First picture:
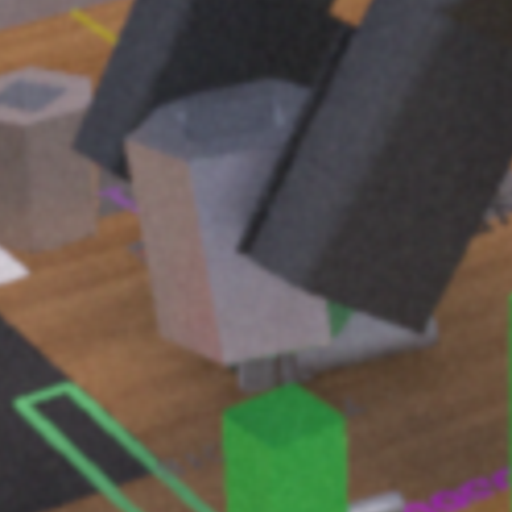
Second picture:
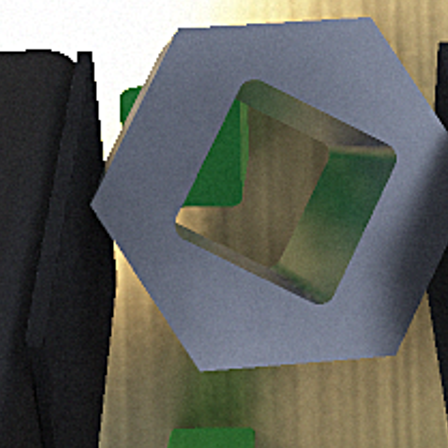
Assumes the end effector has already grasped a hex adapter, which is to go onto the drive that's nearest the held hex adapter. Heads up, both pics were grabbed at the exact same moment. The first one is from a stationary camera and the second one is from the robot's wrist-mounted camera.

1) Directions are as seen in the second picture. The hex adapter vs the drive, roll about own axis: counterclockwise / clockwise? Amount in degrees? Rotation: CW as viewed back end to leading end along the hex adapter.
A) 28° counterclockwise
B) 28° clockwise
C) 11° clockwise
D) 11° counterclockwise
B

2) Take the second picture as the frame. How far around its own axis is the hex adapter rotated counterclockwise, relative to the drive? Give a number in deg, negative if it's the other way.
-28

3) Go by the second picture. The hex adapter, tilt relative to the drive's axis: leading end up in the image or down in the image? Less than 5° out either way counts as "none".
none

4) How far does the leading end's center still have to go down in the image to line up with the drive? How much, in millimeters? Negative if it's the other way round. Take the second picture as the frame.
-2

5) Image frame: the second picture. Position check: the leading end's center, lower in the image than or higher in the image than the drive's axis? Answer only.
Lower

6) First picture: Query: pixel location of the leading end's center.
(266, 317)

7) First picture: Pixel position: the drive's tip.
(283, 415)

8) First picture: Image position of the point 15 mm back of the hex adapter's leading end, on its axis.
(243, 183)

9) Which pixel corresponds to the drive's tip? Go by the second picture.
(180, 147)

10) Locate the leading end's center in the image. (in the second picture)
(243, 179)

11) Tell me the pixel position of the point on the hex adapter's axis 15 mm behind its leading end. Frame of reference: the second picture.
(270, 186)

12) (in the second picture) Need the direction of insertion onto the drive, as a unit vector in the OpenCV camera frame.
[0.04, 0.02, 1.00]

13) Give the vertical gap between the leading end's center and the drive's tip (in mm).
9

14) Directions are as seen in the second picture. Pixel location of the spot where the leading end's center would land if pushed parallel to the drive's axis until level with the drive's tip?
(245, 169)

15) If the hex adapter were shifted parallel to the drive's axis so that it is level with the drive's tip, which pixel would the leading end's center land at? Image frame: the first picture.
(269, 389)
